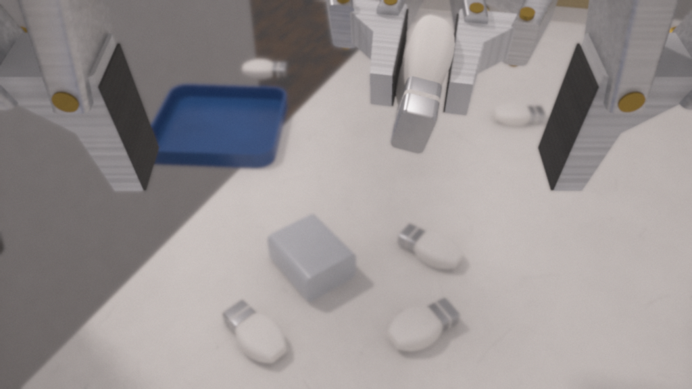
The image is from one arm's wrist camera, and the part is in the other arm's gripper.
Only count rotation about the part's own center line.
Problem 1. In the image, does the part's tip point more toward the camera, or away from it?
toward
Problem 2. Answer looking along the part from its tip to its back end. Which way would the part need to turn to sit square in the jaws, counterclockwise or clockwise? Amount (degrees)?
11.2° counterclockwise
